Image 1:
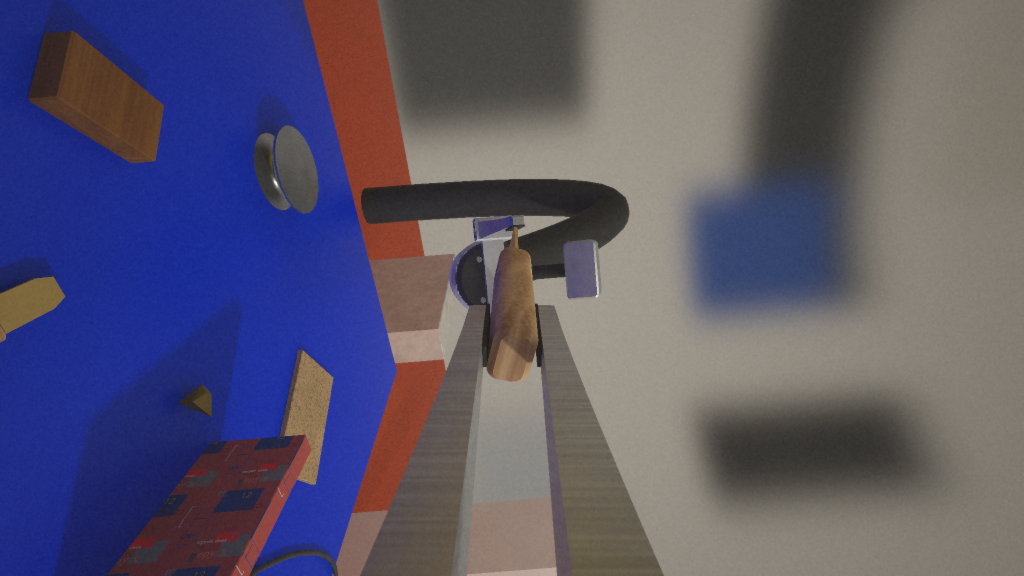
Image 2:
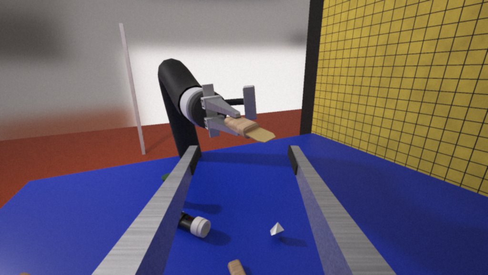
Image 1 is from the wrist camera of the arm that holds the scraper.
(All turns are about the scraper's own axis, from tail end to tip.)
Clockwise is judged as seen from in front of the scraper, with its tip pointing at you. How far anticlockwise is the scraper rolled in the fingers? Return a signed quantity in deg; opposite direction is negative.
13
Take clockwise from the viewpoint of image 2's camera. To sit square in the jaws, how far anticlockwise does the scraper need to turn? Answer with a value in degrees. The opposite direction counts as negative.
-13
